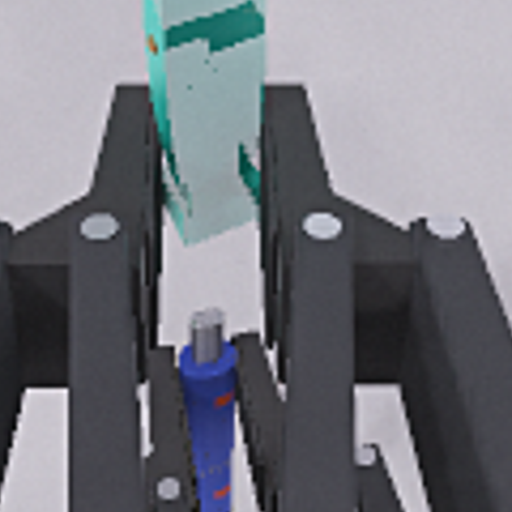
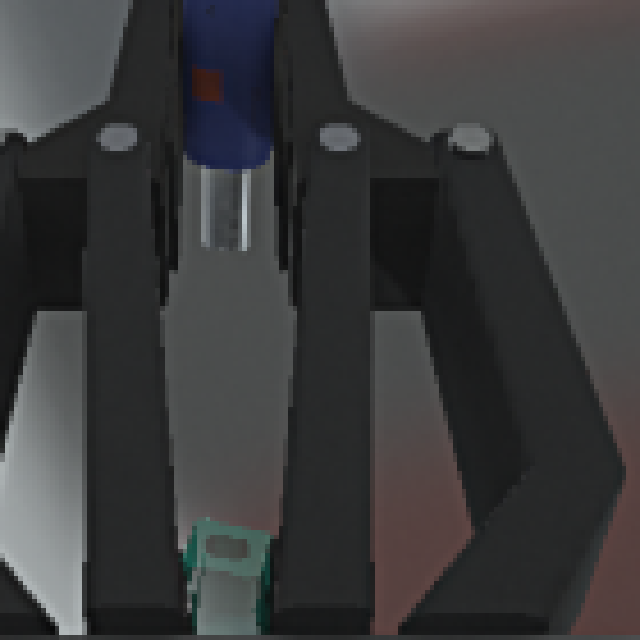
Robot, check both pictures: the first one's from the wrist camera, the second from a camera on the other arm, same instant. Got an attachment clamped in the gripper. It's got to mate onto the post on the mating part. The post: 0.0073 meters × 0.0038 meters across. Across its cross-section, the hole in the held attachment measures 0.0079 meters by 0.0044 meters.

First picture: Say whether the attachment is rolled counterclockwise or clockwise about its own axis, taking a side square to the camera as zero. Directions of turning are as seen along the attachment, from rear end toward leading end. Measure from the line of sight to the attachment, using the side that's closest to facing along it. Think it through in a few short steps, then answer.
Across its leading end, its midline runs from (173,224) to (249,193)
Square to the camera, that would run from (169,210) to (253,207)
So it's rolled about 23° counterclockwise
So: Counterclockwise
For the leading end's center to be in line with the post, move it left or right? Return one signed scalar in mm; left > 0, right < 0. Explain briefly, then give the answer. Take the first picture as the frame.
Leading end at (211,208), post at (207,316)
Gap along the axis ≈ 56.0 mm
Pushed straight on, it lands at (212,367)
Its miss has a component of 5.1 px right
Scale that way ≈ 4.96 px/mm
Offset = 5.1 / 4.96 = 1.0 mm
So: 1.0
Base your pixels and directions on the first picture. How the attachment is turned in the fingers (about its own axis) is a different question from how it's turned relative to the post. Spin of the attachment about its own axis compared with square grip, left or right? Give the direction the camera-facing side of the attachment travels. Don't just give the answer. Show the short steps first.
Across its leading end, its midline runs from (173,224) to (249,193)
Square in the fingers, that would run from (169,209) to (253,208)
So it's rolled about 24° right
So: Right
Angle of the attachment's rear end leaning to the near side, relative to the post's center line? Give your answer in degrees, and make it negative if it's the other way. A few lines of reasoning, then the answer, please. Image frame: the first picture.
If it were straight, the attachment would be seen about 34° from end-on
It's seen about 31° from end-on
Its rear end leans 34 - 31 = 3° to the near side, so its leading end points to the far side
So: 3
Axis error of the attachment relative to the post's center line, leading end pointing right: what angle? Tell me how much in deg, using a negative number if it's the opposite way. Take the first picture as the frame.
1
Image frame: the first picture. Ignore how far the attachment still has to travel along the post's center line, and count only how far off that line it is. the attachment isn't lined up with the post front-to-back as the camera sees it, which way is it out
forward, toward the camera
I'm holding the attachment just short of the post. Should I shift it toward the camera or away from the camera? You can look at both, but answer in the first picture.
I should shift it away from the camera.
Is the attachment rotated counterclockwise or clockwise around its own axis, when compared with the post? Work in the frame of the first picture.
Counterclockwise
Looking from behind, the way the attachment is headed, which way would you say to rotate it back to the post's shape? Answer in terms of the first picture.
Clockwise.
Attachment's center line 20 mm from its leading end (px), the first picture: (209,138)
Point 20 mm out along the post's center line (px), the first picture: (206,264)
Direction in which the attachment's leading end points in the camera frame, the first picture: [0.02, 0.54, 0.84]
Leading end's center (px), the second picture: (226,547)
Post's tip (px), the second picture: (225,246)
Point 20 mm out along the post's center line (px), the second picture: (224,341)
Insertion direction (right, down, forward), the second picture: [0.01, -0.85, -0.52]
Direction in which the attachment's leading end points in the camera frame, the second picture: [-0.01, -0.88, -0.47]
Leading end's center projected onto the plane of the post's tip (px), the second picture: (231,299)
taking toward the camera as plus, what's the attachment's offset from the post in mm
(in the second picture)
+11.7 mm
